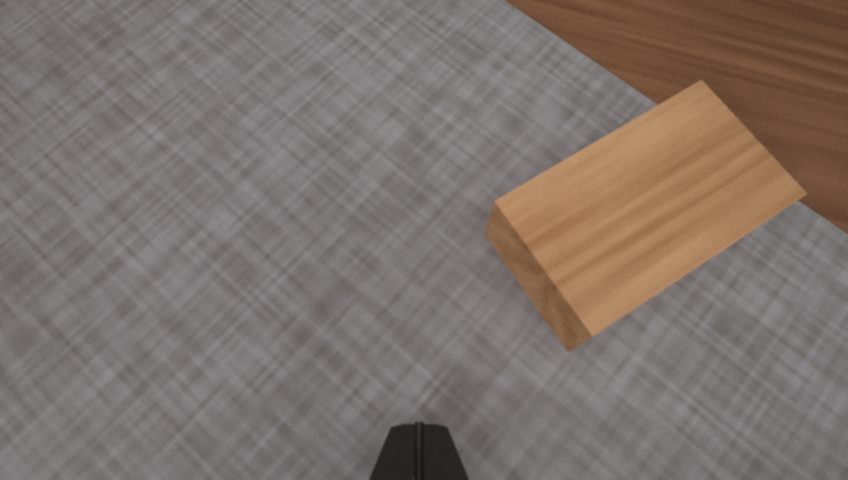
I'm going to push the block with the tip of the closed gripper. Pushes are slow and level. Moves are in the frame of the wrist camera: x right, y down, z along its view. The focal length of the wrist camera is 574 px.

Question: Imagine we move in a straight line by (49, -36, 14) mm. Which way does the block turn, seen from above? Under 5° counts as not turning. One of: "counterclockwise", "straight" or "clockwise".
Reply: counterclockwise
